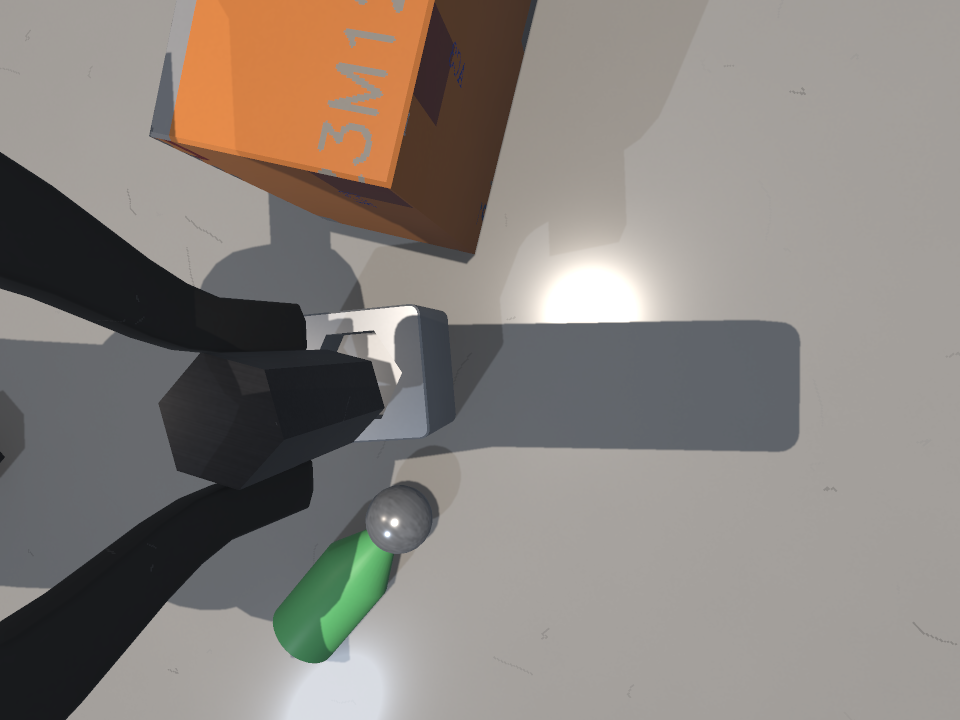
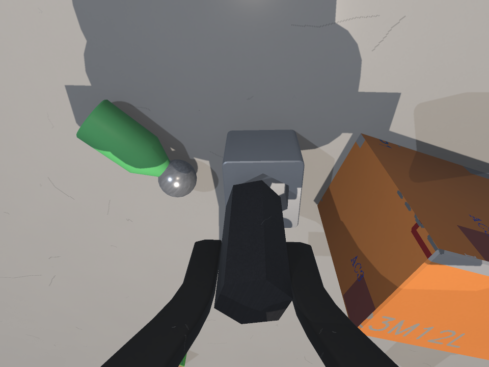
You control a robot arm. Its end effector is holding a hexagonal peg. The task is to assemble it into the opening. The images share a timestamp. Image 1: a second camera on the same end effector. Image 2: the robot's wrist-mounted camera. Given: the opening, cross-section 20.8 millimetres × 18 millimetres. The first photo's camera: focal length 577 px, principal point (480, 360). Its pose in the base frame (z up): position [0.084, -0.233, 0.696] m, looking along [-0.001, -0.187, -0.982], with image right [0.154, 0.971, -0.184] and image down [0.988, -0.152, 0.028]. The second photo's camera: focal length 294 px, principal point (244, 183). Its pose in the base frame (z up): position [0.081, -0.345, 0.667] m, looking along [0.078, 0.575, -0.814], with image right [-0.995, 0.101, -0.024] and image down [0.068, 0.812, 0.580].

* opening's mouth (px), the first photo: (353, 376)
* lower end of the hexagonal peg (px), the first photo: (340, 395)
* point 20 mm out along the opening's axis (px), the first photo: (306, 383)
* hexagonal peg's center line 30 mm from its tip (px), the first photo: (253, 413)
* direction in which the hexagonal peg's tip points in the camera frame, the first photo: [0.18, -0.03, 0.98]
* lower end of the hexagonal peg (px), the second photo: (252, 201)
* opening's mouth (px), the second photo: (262, 197)
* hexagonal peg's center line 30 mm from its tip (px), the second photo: (252, 275)
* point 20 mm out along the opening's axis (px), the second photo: (264, 239)
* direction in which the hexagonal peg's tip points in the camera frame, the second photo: [0.02, -0.58, 0.81]
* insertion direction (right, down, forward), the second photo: [0.02, -0.58, 0.81]
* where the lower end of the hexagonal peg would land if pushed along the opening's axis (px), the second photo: (252, 194)
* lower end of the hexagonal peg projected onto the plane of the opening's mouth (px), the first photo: (348, 393)
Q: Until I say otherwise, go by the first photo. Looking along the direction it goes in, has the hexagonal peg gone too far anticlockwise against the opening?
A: No
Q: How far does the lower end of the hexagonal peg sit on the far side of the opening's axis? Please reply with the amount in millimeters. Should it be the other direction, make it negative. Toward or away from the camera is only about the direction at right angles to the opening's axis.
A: 1.7
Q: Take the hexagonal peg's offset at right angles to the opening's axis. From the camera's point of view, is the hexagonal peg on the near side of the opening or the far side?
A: The far side.
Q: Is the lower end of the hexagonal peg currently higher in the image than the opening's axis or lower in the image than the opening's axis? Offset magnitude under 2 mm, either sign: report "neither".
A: lower
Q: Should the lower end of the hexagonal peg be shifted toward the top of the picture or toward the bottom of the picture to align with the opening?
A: up
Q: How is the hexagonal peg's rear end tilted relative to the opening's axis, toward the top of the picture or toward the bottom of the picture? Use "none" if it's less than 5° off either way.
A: none
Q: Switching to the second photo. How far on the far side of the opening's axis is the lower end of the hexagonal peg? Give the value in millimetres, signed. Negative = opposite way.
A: -1.5
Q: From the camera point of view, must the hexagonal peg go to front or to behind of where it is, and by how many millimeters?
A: To behind, 1.5 mm
